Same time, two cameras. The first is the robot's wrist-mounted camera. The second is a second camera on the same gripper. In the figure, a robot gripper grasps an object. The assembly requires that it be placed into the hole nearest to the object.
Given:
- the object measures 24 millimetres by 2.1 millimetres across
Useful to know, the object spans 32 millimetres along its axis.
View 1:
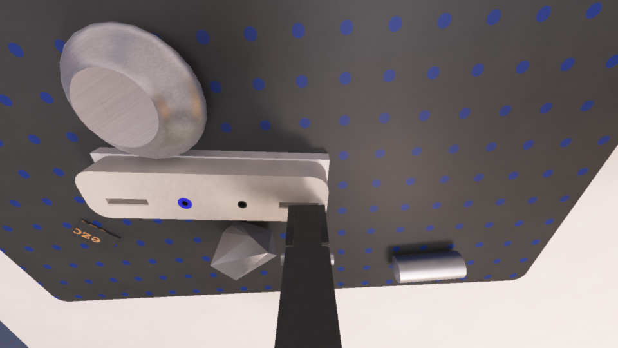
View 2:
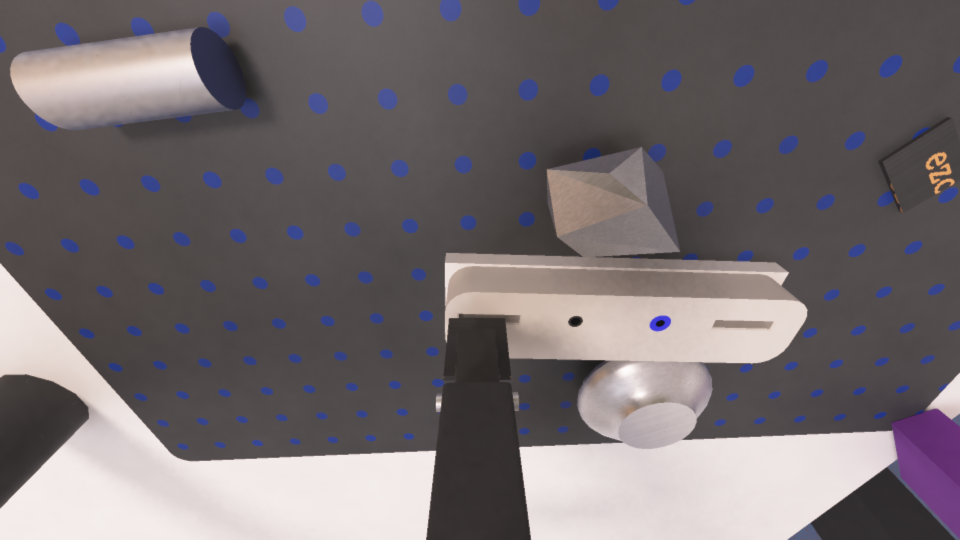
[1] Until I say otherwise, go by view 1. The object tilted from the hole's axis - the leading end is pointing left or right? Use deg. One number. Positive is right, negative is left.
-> 0

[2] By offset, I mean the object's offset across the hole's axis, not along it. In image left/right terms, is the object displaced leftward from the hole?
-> No

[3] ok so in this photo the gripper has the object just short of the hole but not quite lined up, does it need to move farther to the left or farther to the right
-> farther to the left
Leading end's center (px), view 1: (306, 205)
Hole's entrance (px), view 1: (298, 205)
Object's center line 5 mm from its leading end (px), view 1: (306, 211)
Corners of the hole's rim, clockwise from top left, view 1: (278, 202), (318, 203), (318, 208), (279, 207)
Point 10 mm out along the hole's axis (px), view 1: (298, 216)
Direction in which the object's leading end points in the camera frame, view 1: [-0.02, -0.54, 0.84]
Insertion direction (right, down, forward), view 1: [-0.02, -0.54, 0.84]
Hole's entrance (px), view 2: (489, 319)
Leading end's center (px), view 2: (477, 319)
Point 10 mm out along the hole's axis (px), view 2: (490, 335)
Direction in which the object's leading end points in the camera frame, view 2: [-0.01, -0.54, 0.84]
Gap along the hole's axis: 0 mm
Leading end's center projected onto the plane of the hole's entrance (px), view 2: (477, 319)
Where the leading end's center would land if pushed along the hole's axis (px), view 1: (306, 205)

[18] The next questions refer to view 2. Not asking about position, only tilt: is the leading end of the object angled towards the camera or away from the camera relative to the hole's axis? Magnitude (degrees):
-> 0 degrees

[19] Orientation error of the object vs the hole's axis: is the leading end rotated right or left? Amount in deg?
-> 0 degrees
